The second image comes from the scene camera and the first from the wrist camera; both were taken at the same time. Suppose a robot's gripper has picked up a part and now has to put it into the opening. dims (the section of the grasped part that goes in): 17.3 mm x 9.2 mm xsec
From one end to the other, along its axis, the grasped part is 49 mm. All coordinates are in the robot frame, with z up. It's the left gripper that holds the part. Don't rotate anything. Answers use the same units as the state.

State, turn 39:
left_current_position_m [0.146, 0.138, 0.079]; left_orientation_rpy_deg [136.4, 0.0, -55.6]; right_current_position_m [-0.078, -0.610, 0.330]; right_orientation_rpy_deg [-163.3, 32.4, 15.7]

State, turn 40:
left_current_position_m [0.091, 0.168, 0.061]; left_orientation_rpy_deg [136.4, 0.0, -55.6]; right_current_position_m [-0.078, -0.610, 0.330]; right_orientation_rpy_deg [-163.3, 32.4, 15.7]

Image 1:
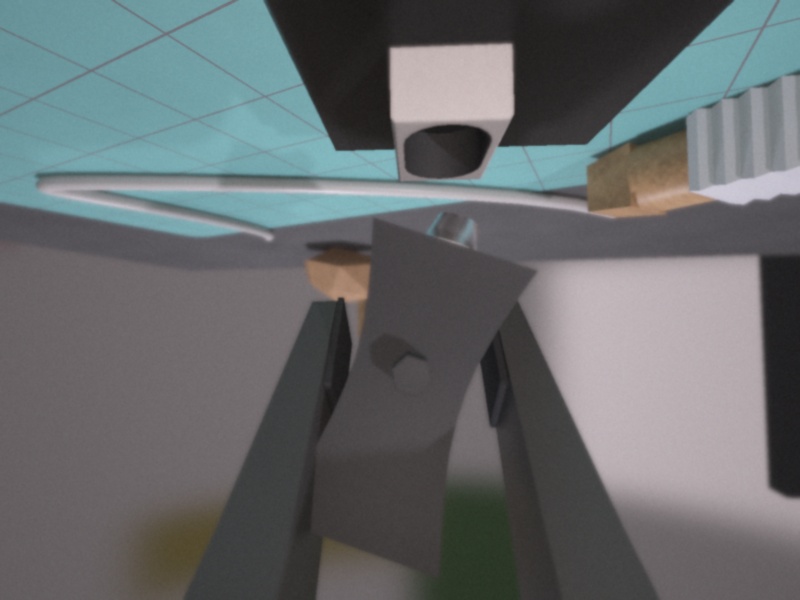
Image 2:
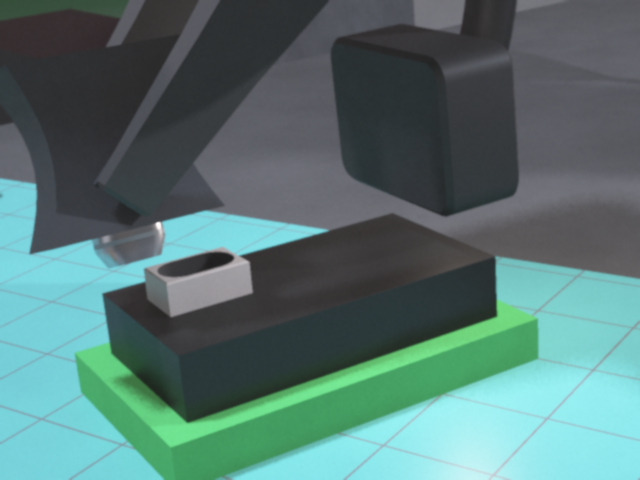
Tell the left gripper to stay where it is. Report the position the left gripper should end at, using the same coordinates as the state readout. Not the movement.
[0.091, 0.168, 0.061]
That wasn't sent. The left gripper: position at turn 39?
[0.146, 0.138, 0.079]
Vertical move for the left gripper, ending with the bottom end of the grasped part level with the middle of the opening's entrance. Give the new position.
[0.091, 0.168, 0.055]
